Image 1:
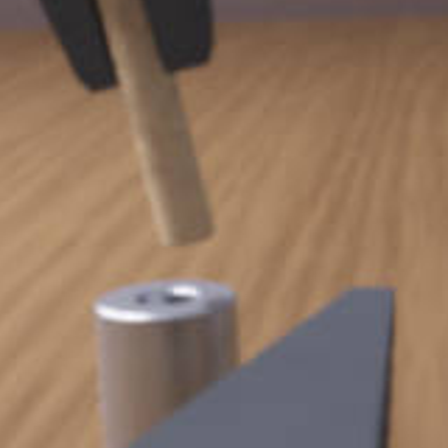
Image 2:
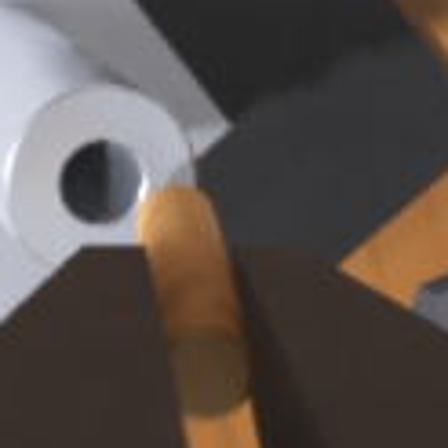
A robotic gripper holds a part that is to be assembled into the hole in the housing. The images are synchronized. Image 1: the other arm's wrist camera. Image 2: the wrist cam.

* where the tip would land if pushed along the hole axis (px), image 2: (152, 201)
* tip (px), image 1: (190, 242)
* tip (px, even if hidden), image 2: (175, 221)
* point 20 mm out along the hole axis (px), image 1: (155, 115)
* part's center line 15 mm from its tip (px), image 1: (154, 106)
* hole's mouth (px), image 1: (166, 296)
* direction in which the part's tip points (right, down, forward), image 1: [0.24, 0.97, 0.07]
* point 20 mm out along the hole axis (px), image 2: (170, 245)
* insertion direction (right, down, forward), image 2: [-0.22, -0.13, 0.97]
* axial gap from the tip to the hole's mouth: 6.6 mm
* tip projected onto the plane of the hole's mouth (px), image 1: (193, 302)
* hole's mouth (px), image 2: (101, 183)
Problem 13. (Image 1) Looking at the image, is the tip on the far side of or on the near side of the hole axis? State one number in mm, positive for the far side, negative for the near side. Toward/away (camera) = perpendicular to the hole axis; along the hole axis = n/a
-3.3
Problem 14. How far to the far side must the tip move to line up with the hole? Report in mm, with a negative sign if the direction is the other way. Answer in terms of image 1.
3.3
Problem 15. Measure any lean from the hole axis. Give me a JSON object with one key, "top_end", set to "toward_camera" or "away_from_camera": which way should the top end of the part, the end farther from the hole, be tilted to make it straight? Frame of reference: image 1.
{"top_end": "toward_camera"}
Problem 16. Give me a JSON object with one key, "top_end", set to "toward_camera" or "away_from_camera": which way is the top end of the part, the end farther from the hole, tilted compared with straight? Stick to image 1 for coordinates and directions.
{"top_end": "away_from_camera"}
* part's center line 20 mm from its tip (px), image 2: (189, 291)
